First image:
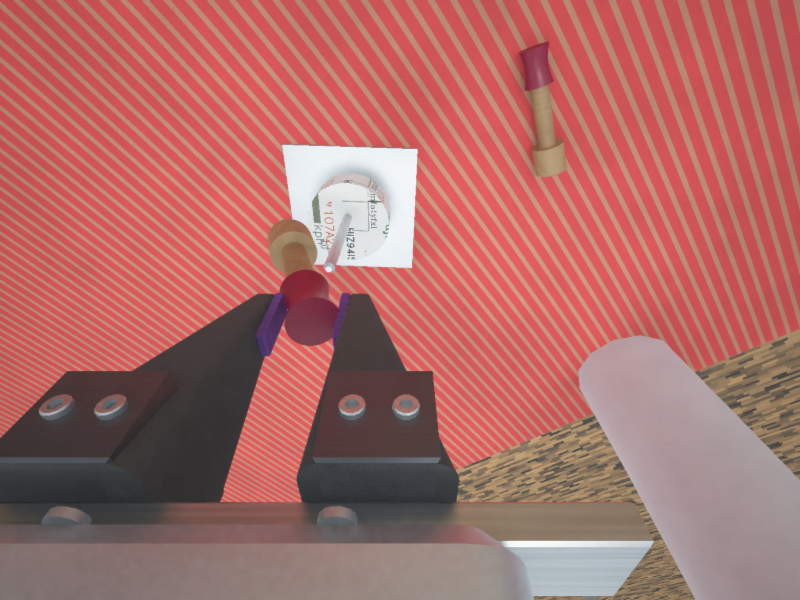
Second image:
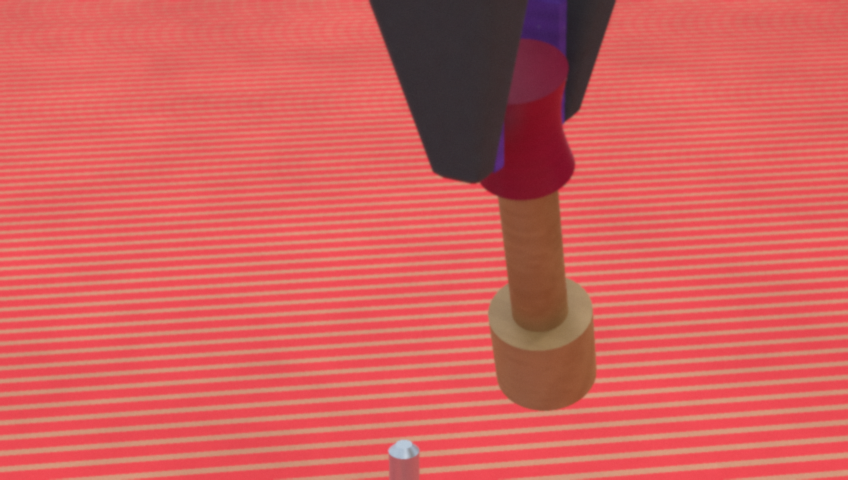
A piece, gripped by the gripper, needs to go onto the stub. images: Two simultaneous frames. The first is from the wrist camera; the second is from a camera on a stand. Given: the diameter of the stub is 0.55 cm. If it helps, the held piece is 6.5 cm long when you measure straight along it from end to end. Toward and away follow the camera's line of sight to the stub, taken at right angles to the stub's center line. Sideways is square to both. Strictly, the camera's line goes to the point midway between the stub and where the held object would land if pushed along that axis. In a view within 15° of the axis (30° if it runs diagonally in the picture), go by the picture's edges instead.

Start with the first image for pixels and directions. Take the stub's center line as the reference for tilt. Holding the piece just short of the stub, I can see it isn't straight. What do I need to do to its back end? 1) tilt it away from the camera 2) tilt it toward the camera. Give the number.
1

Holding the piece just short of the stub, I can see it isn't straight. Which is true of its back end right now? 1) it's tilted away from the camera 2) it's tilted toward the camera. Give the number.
2

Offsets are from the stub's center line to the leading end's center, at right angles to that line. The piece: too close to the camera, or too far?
Too close

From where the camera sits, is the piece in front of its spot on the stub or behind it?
in front

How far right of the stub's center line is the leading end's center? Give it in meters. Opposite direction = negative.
-0.0198

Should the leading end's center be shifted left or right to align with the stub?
right

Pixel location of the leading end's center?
(290, 239)

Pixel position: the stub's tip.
(328, 269)

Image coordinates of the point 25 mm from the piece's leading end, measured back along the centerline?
(296, 264)

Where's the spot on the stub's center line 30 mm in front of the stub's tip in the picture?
(315, 306)

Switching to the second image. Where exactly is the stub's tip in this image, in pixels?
(403, 444)

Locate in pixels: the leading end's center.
(546, 372)

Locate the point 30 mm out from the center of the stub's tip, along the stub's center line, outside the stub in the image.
(401, 290)

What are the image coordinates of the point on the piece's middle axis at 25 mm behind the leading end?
(535, 269)

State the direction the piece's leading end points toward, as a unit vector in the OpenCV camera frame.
[0.12, 0.72, 0.68]

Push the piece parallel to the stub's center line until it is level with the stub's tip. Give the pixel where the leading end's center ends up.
(543, 451)

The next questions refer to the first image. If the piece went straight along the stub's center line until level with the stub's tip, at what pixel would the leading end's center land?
(299, 224)

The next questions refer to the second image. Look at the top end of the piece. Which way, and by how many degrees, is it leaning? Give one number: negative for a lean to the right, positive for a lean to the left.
+6°

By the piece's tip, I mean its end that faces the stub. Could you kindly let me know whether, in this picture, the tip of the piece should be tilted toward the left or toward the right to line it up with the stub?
The tip should be tilted toward the left.
